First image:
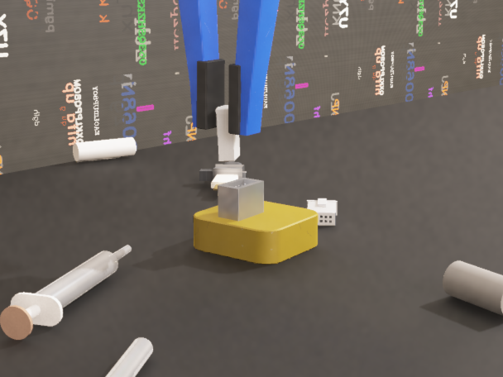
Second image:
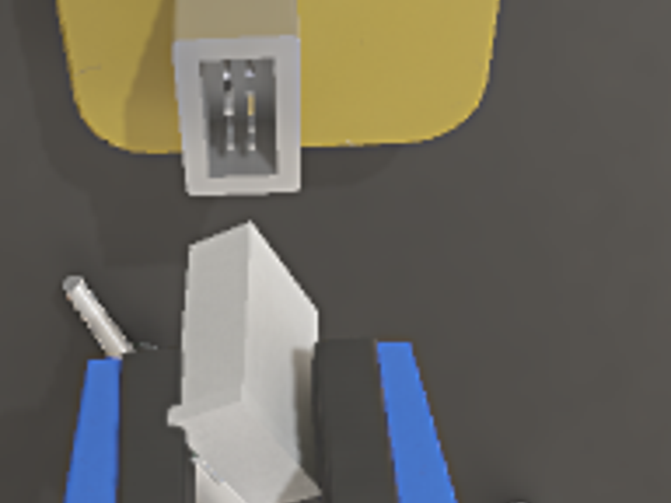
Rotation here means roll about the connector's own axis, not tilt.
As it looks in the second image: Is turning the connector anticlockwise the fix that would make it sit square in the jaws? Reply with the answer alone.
No
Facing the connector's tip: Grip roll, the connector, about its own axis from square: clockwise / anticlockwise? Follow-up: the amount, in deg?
27° clockwise
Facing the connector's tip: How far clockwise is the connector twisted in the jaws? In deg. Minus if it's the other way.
27
